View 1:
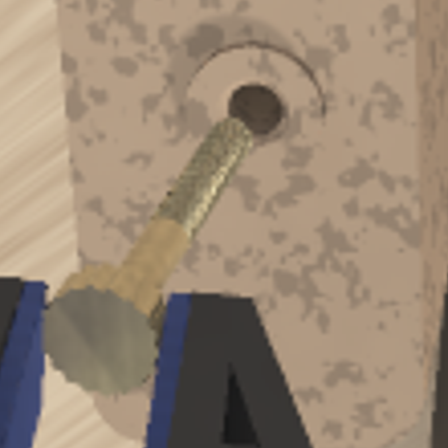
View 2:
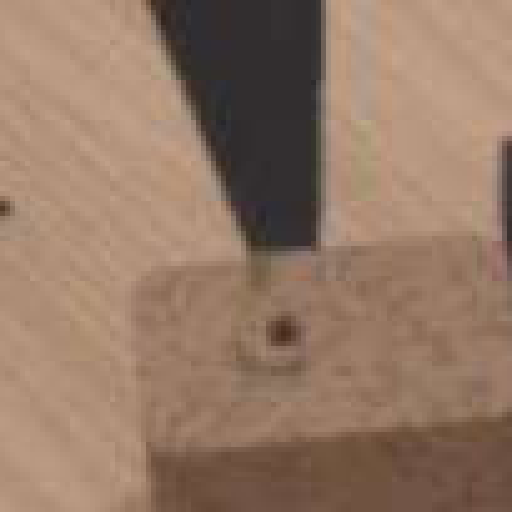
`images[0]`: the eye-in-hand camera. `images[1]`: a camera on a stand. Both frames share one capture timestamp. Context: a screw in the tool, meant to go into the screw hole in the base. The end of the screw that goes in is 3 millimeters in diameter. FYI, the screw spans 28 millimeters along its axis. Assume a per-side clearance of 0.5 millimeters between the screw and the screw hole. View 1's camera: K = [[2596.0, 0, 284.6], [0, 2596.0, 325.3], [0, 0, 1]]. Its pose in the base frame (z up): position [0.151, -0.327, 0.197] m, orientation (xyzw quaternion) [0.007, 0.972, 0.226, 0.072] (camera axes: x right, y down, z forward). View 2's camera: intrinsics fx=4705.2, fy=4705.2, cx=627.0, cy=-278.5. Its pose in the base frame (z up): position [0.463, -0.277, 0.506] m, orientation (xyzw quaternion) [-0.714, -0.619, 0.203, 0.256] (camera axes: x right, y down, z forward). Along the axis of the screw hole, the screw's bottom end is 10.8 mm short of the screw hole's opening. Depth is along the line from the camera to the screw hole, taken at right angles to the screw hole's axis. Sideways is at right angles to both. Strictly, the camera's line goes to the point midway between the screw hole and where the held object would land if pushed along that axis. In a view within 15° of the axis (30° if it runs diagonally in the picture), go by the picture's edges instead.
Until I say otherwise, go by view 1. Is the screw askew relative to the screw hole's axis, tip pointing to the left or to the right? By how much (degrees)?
Right, 5°
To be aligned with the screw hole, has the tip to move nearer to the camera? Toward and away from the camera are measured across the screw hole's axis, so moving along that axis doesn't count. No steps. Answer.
No
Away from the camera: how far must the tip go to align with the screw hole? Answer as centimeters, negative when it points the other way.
0.24
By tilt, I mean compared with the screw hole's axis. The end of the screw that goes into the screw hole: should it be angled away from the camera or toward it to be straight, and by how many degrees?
Away from the camera, 6°
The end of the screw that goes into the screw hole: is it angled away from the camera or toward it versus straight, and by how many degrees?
Toward the camera, 6°
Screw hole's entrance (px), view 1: (253, 112)
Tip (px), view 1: (231, 137)
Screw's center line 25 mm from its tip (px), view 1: (113, 319)
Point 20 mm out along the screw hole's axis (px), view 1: (206, 228)
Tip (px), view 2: (258, 283)
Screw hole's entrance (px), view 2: (283, 331)
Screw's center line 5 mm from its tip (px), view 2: (260, 265)
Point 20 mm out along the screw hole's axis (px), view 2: (278, 240)
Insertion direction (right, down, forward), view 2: [-0.03, 0.62, 0.79]
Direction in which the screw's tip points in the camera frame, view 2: [-0.10, 0.52, 0.85]
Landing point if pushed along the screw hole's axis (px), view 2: (261, 331)
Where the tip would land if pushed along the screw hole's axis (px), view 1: (256, 79)
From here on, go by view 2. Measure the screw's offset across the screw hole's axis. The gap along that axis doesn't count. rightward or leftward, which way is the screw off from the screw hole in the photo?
leftward
